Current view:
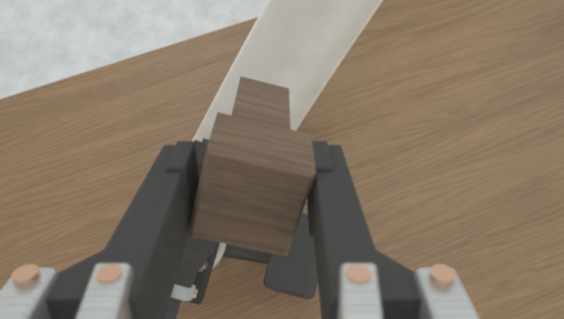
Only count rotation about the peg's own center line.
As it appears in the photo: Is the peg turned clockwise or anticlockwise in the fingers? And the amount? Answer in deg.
14.8° clockwise
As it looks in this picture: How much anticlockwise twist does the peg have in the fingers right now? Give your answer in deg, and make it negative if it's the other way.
-14.8
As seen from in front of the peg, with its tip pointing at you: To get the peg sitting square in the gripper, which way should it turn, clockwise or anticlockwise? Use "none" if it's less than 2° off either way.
clockwise
